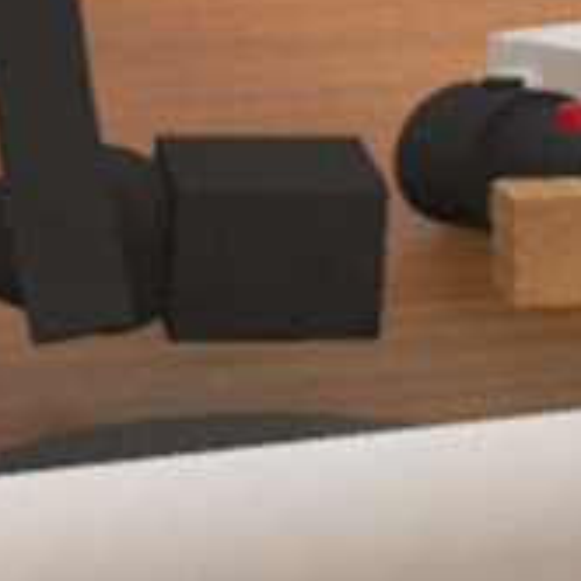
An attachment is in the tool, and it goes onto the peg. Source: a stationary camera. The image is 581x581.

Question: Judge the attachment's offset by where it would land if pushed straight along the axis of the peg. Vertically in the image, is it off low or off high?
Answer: High
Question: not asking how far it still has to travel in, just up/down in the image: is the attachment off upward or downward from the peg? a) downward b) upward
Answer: b
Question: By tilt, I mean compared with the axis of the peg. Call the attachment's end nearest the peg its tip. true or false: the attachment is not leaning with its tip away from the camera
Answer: false
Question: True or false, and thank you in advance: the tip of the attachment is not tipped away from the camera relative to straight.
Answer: False
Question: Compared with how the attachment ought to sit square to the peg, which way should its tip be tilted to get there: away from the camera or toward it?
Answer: Toward it
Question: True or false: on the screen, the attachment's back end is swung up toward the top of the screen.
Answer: True
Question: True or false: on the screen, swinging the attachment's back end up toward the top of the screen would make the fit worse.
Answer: True
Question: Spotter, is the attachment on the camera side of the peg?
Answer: No
